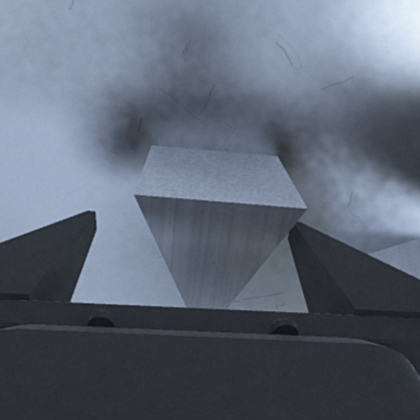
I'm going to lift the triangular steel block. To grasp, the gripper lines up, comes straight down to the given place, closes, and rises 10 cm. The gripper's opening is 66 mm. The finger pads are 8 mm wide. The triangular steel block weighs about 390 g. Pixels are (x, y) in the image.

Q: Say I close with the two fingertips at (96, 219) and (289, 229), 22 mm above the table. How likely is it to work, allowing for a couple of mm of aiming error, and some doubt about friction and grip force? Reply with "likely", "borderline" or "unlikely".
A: borderline
